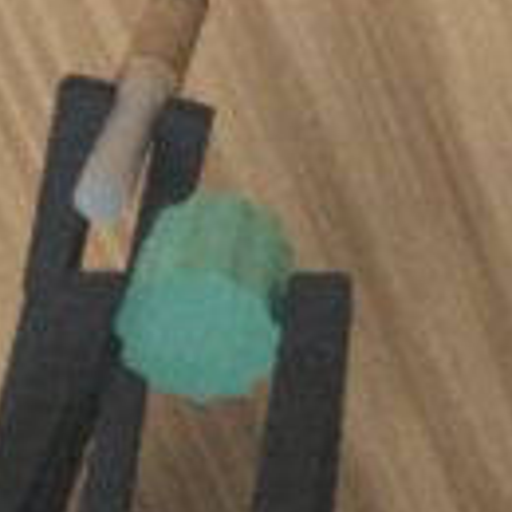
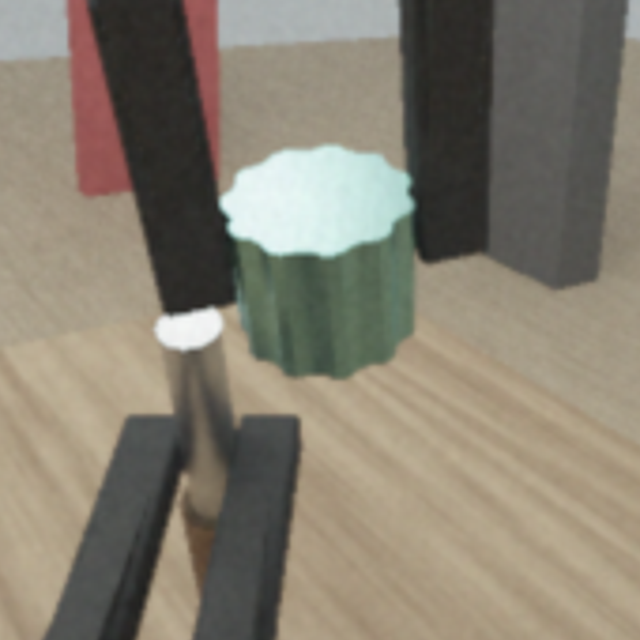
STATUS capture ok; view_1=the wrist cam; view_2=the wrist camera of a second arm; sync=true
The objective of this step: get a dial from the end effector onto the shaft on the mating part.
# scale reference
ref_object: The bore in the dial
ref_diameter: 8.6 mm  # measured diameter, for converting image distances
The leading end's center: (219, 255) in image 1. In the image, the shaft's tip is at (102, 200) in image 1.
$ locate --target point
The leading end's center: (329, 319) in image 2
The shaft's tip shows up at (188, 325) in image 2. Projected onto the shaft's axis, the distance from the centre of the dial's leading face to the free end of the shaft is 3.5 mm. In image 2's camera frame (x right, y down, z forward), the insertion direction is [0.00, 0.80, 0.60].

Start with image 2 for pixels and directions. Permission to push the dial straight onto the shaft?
Not yet. Move the dial 18.0 mm left and 6.3 mm away from the camera. Then slide it straight on.
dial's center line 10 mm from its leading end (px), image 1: (209, 297)
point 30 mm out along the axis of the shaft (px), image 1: (48, 336)
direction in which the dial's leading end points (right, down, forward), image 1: [0.01, -0.45, 0.89]
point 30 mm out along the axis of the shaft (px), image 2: (155, 130)
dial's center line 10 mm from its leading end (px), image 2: (323, 257)
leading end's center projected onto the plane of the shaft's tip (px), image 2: (330, 339)
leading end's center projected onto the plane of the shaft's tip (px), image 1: (222, 241)
